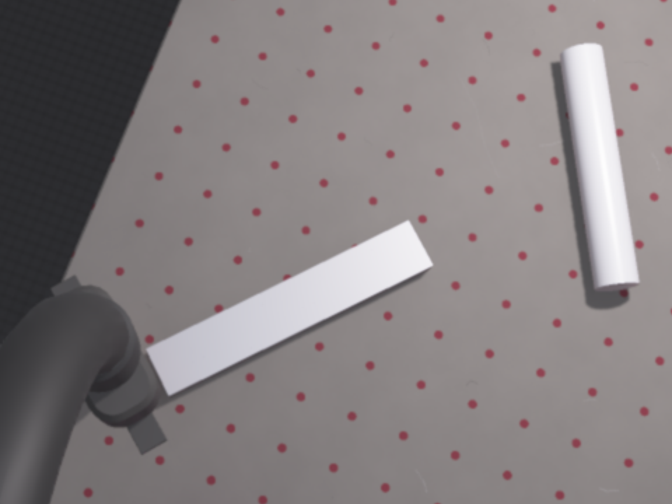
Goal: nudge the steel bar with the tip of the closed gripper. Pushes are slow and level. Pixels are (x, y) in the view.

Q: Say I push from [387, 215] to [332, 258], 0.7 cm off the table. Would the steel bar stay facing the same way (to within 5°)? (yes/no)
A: yes
